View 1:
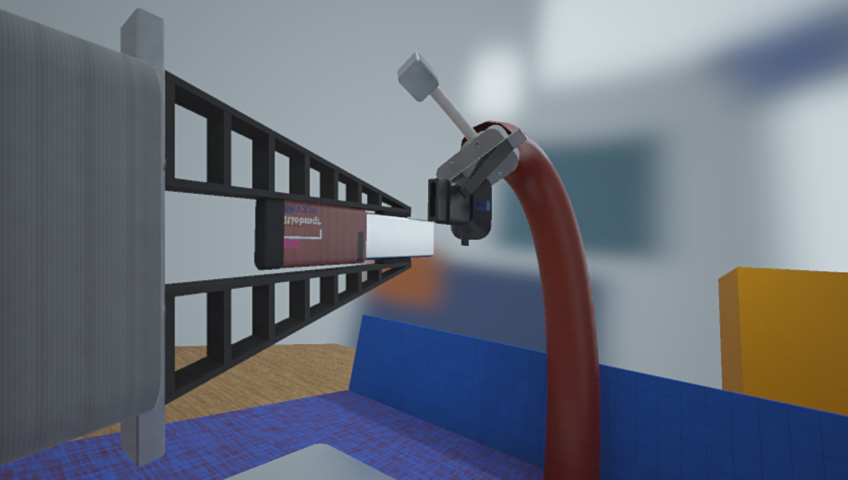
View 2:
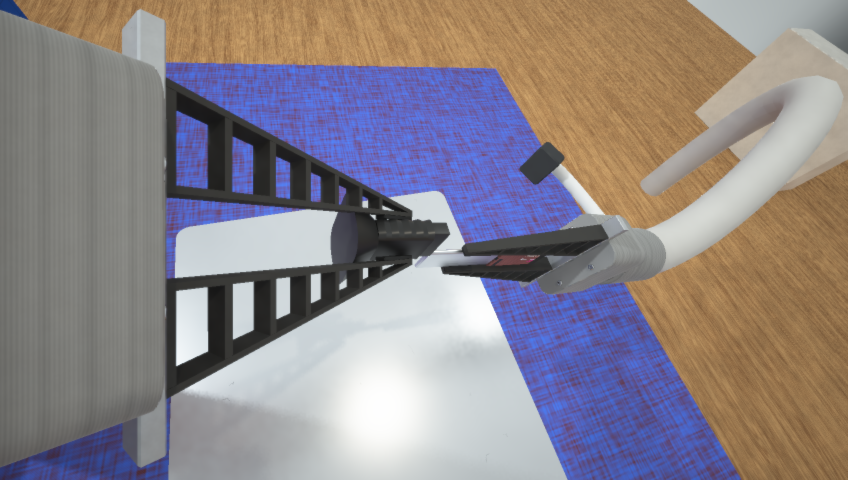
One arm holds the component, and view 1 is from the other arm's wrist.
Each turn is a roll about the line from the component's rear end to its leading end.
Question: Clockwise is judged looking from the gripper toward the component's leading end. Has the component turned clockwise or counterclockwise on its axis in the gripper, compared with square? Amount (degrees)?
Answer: 30° counterclockwise
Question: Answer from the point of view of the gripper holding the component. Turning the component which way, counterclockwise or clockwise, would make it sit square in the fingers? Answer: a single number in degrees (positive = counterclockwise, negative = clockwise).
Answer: -30
